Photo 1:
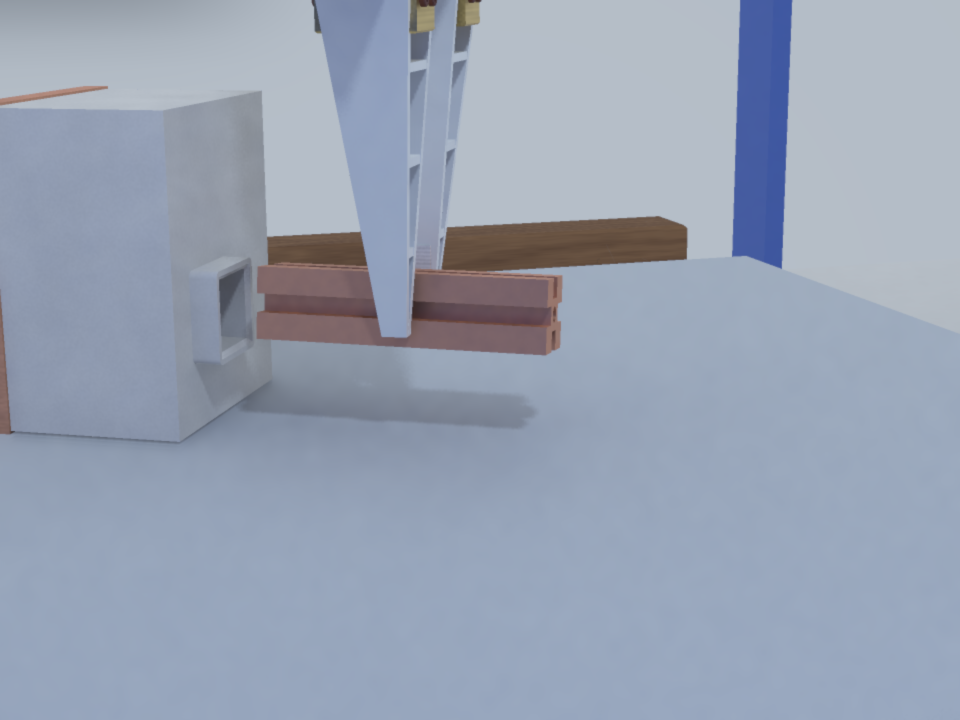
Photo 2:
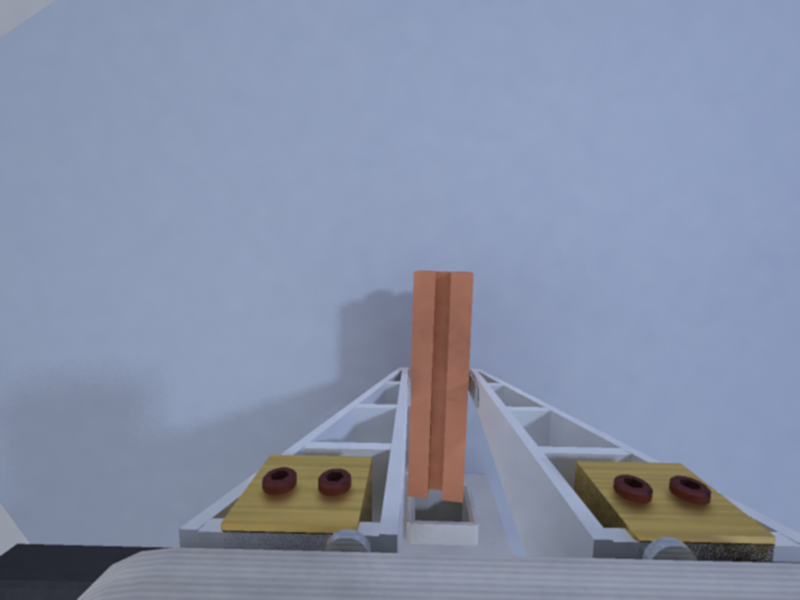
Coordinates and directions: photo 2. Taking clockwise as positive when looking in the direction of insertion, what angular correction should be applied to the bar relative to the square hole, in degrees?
-7°
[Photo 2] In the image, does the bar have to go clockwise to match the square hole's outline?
No.
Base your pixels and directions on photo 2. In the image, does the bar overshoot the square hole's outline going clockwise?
Yes.
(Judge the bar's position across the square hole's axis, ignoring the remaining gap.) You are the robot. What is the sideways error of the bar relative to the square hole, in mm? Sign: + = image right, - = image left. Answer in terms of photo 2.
-1.9 mm
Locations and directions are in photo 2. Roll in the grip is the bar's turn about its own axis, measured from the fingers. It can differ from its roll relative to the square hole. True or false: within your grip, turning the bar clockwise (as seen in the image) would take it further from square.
True
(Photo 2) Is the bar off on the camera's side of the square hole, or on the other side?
the camera's side
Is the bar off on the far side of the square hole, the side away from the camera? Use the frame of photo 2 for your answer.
No
